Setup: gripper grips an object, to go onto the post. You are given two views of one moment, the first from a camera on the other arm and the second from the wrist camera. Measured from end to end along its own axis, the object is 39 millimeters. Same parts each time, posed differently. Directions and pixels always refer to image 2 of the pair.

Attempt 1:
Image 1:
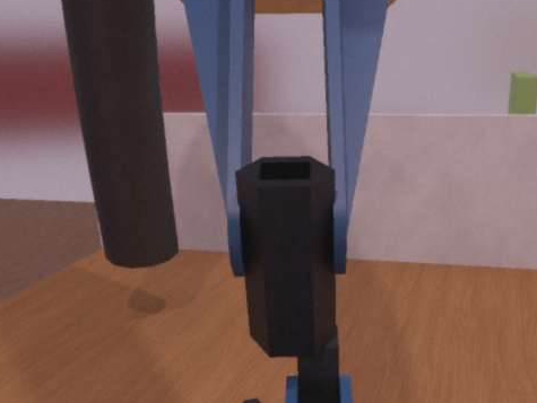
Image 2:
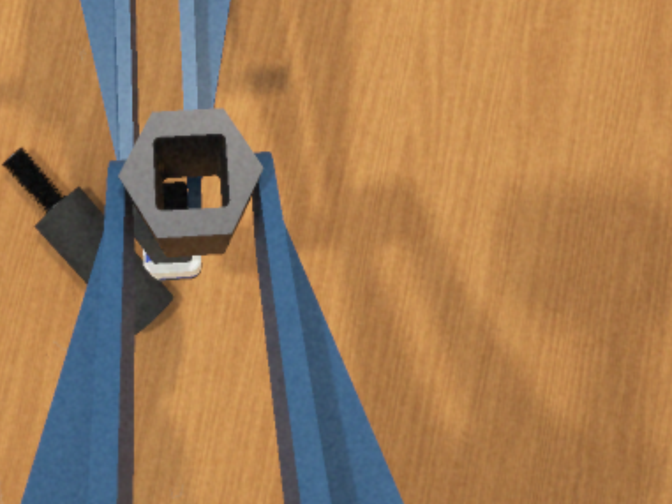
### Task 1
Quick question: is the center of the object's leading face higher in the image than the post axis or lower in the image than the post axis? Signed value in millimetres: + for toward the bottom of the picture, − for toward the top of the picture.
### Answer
-1
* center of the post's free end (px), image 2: (160, 210)
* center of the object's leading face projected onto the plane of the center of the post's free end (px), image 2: (192, 206)

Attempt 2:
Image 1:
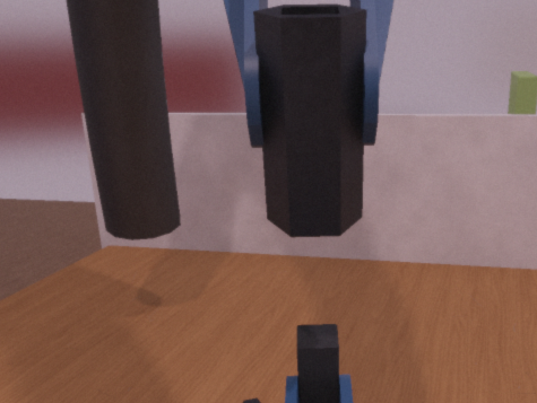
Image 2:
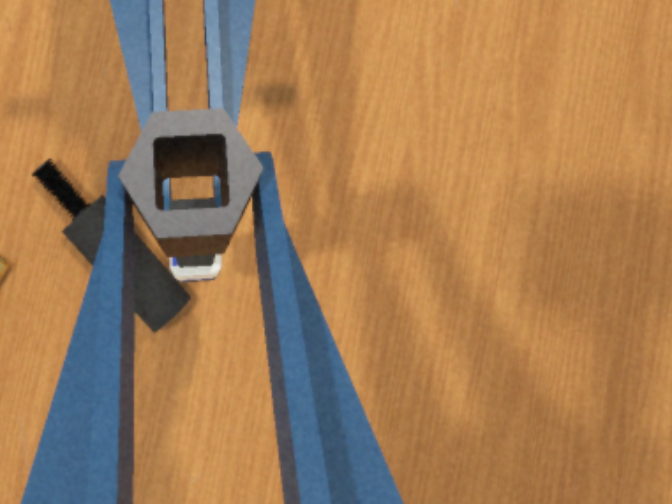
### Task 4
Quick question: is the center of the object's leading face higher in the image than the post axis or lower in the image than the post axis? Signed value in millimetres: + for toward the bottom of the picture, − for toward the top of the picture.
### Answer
0
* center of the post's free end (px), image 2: (193, 222)
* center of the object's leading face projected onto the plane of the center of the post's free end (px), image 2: (193, 222)

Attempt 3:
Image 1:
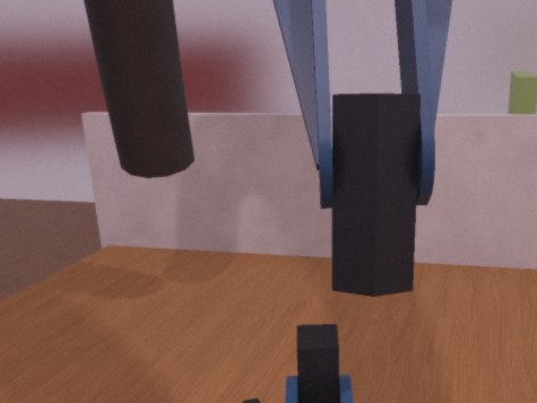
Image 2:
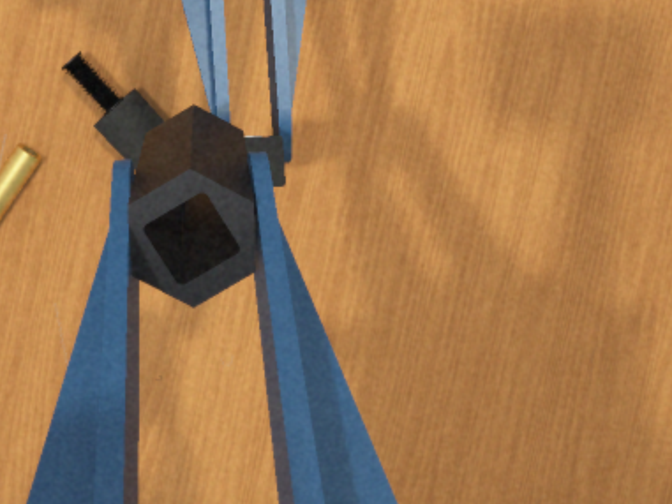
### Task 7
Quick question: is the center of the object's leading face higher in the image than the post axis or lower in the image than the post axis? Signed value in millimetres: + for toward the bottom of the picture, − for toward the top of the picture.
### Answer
-1
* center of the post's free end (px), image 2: (259, 162)
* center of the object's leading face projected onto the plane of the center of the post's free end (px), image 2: (195, 159)
